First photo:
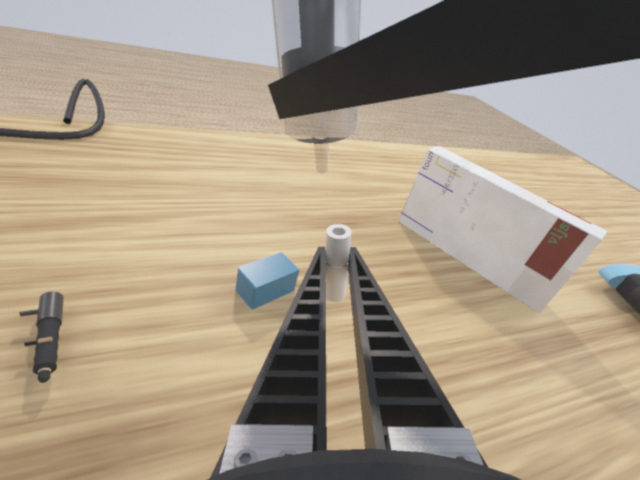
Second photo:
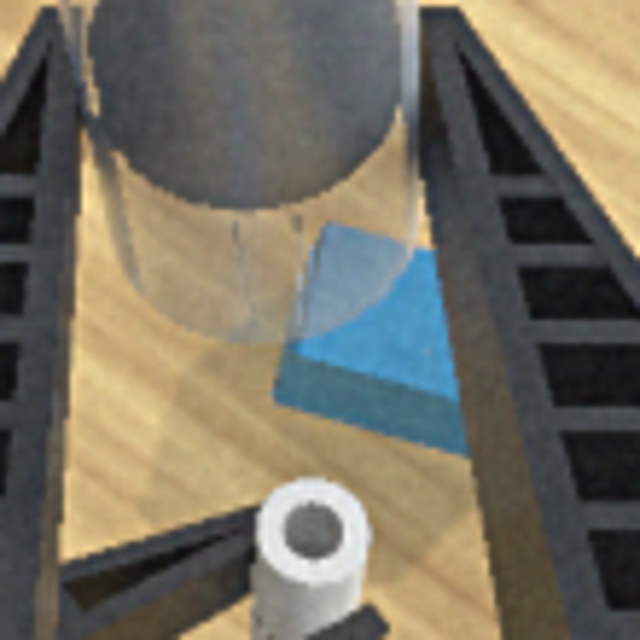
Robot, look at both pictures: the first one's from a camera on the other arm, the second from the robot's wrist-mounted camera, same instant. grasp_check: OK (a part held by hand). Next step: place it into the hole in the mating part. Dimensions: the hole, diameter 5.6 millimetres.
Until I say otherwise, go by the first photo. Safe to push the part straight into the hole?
No. Tilt the part's tail end 3.2° right and 4.9° away from the camera, pivoting on its tip. Move the part 7.5 mm right. Then slide it straight in.
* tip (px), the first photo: [322, 170]
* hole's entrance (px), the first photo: [338, 231]
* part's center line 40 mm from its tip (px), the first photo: [318, 48]
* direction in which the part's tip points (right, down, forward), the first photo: [0.03, 0.75, 0.66]
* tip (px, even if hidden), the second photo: [276, 316]
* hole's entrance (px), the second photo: [313, 530]
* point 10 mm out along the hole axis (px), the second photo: [319, 479]
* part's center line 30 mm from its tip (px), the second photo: [250, 100]
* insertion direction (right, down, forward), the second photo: [0.02, 0.64, 0.76]
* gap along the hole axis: 26.4 mm
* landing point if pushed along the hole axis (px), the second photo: [264, 465]
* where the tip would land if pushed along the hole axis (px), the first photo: [320, 230]
